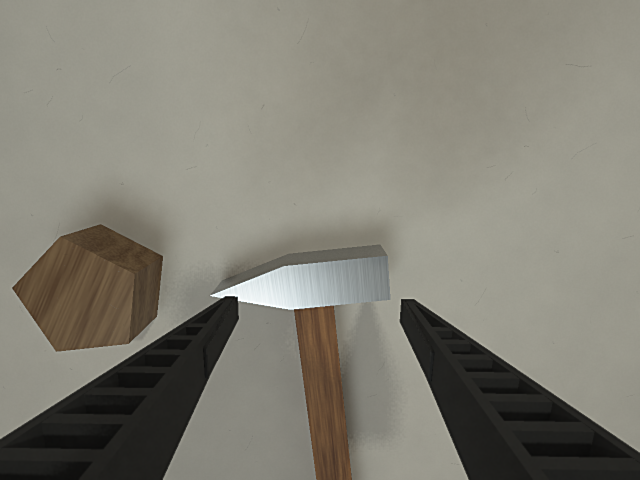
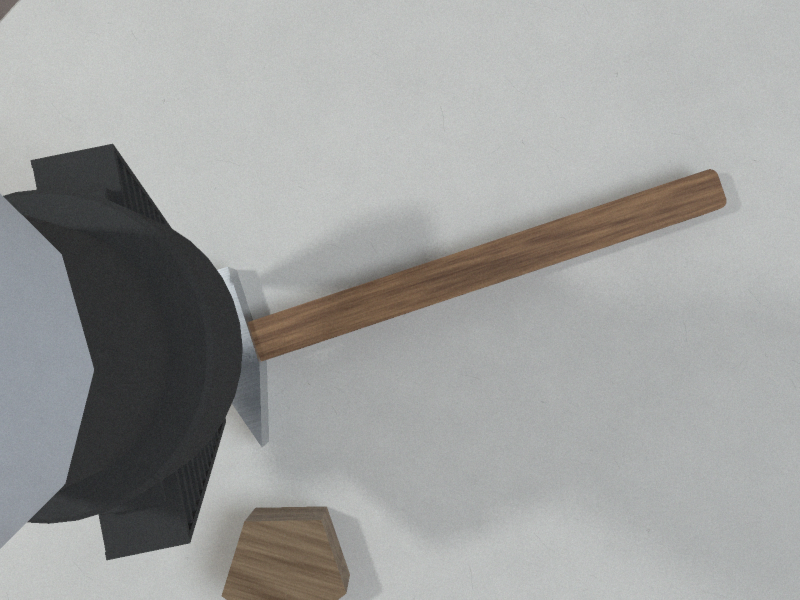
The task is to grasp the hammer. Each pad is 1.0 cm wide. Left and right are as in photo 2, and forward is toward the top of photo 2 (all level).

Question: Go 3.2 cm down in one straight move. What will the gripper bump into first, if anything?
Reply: Nothing
